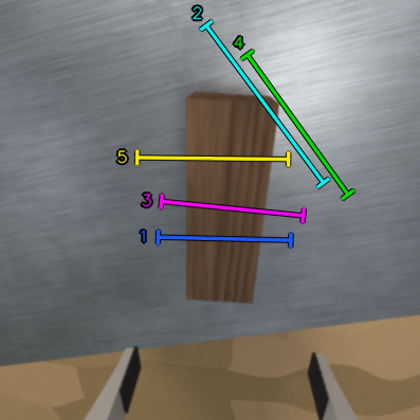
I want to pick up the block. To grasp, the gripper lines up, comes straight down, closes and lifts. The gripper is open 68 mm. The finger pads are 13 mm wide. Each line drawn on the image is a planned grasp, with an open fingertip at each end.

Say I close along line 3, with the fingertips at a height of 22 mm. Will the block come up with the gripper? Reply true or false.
true
